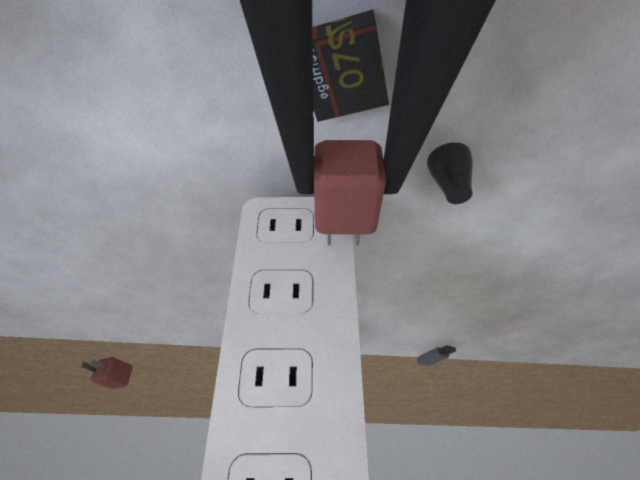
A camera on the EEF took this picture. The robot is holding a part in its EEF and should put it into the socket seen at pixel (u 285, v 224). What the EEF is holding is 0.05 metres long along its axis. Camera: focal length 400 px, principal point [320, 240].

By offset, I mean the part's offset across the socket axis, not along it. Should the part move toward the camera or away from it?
away
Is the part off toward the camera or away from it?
toward
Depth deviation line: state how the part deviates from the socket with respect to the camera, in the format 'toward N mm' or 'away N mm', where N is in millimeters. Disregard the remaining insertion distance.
toward 15.9 mm
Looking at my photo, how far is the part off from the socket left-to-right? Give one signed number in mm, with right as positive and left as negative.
+26.9 mm
